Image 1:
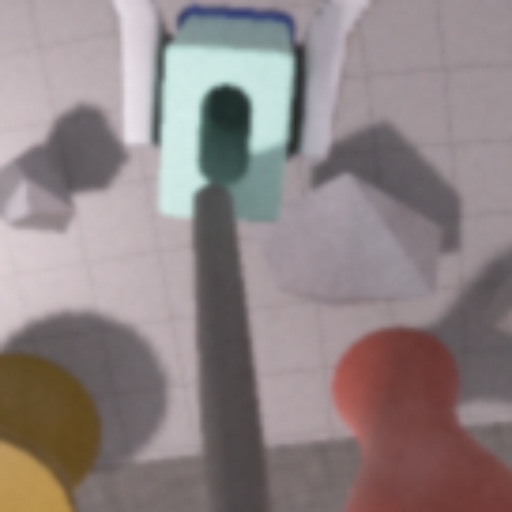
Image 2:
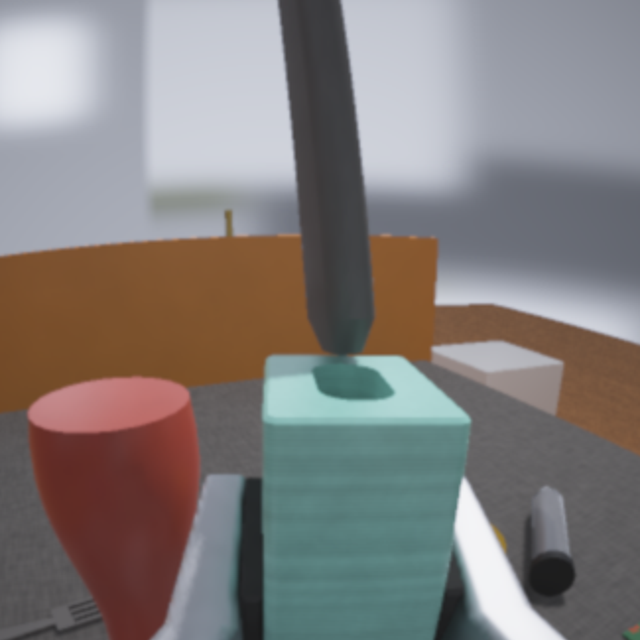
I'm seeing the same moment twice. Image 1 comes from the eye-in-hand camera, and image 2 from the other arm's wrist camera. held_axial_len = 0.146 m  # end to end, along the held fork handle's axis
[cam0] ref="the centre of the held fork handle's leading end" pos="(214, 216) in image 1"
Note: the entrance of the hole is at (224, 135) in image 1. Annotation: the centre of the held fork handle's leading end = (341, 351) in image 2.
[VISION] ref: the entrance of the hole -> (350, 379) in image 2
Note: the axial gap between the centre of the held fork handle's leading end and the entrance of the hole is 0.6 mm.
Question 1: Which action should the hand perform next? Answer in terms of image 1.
Tilt the held fork handle's back end 5° left and 5° closer to the camera, pivoting on its leading end. Twist it 11° clockwise, as seen from its back end. Move the held fork handle 11.4 mm closer to the camera. Then slide it straight in.
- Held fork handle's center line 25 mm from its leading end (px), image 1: (222, 300)
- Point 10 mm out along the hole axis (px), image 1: (221, 153)
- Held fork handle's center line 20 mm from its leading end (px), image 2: (328, 181)
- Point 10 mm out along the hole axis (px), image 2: (353, 275)
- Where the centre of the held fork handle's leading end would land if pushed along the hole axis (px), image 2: (341, 356)
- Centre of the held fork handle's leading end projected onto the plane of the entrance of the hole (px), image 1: (215, 215)
